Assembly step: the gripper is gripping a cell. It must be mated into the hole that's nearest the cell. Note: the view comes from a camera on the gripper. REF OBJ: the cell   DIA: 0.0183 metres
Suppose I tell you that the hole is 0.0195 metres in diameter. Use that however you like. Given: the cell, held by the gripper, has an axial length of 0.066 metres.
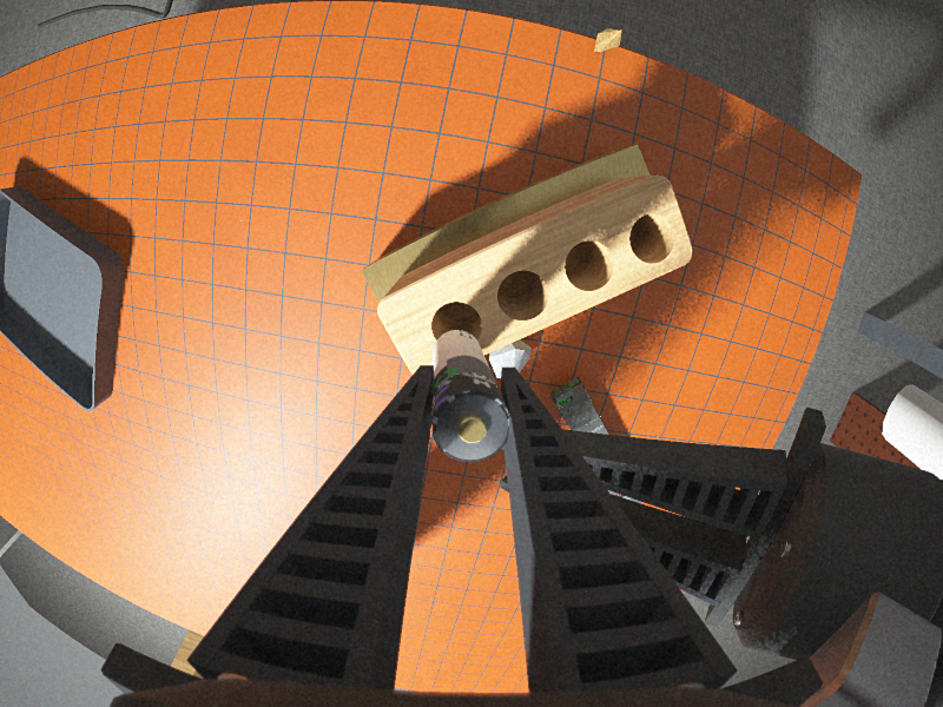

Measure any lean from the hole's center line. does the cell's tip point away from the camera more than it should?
yes

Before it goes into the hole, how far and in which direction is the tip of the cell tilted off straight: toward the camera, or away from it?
7° away from the camera

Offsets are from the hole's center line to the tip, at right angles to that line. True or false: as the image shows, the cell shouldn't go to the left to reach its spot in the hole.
False

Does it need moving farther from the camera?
No.

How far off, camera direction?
8.5 mm too far from the camera.

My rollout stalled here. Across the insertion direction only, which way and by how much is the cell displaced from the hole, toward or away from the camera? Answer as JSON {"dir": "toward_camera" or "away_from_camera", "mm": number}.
{"dir": "away_from_camera", "mm": 8.5}

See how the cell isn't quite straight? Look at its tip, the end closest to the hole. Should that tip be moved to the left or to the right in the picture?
Right

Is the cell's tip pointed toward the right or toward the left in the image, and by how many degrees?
Toward the left, 4°

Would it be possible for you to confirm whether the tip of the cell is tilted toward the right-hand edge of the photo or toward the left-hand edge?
It is tilted toward the left-hand edge.
